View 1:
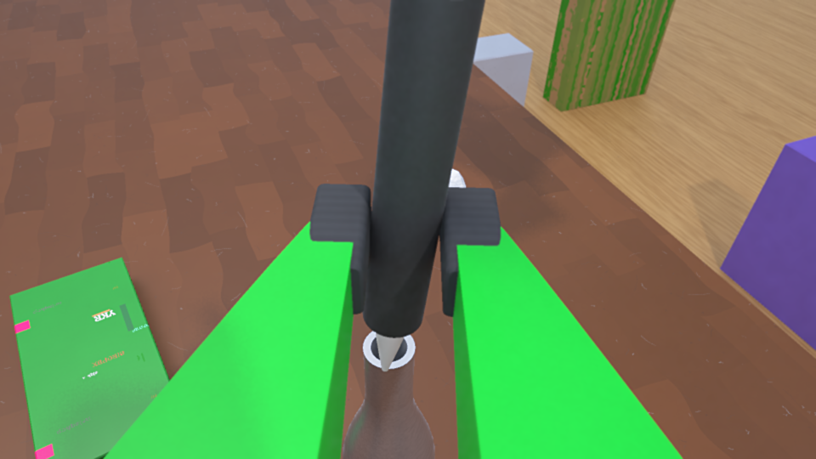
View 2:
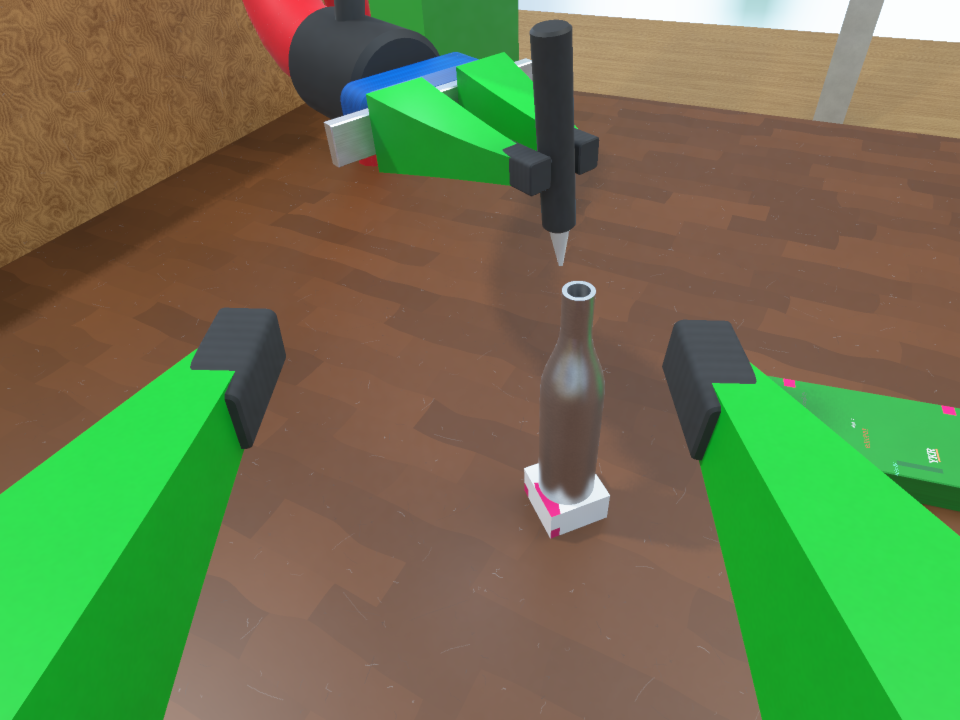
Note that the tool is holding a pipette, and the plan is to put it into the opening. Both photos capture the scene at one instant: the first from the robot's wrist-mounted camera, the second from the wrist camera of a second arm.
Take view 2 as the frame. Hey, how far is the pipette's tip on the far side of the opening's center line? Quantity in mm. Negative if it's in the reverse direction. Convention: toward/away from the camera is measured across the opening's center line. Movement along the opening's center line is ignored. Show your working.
View 2: lower end at [560, 264], opening at [578, 290]
View 1: lower end at [385, 368], opening at [389, 346]
Let g be the gap along the axis, d the offset away from view 2's camera, and s the offset to the right in view 2
s ≈ -7.8 mm
In view 2 it looks 10.0 mm out along the axis: 0.81 g + 0.59 d + 0.01 s = 10.0
In view 1 it looks -5.0 mm out along the axis: 0.61 g - 0.53 d + 0.59 s = -5.0
Solving: g = 6.5 mm, d = 8.2 mm
=> 8.2

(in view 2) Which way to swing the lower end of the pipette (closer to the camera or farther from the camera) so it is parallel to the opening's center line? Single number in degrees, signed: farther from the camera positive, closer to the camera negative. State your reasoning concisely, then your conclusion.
Lower end at [560, 264]
50 mm back along its center line: [555, 150]
If it were straight, that would be at [565, 146]
The difference has a component of 3.5 px closer to the camera
At about 1.21 px/mm, that's 3.5 / 1.21 = 2.9 mm
Its upper end leans asin(2.9 / 50) = 3° that way, so its lower end points farther from the camera
=> -3

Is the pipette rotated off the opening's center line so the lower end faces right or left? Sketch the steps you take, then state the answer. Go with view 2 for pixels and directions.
Lower end at [560, 264]
50 mm back along its center line: [555, 150]
If it were straight, that would be at [565, 146]
The difference has a component of 9.4 px left
At about 2.86 px/mm, that's 9.4 / 2.86 = 3.3 mm
Its upper end leans asin(3.3 / 50) = 4° that way, so its lower end points right
=> Right
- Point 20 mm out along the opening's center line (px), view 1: [389, 294]
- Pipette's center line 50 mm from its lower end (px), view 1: [408, 206]
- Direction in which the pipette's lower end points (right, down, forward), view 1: [-0.11, 0.75, 0.65]
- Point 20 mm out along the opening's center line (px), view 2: [581, 248]
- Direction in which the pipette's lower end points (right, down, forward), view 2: [0.13, 0.70, 0.70]
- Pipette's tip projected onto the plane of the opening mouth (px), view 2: [560, 278]
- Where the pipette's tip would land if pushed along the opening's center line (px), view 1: [385, 384]
